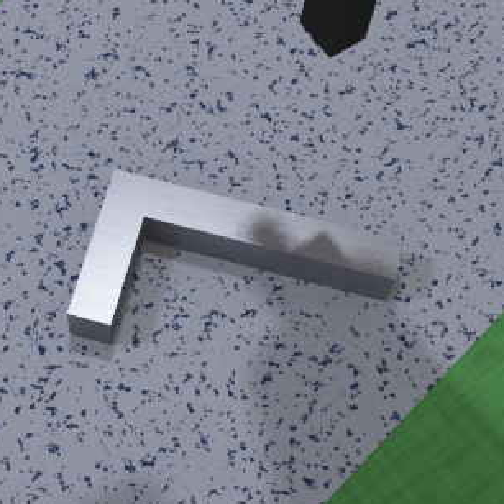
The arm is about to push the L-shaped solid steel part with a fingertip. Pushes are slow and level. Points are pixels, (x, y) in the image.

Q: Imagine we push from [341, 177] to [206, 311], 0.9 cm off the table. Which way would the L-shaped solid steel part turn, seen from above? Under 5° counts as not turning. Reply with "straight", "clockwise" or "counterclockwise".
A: clockwise
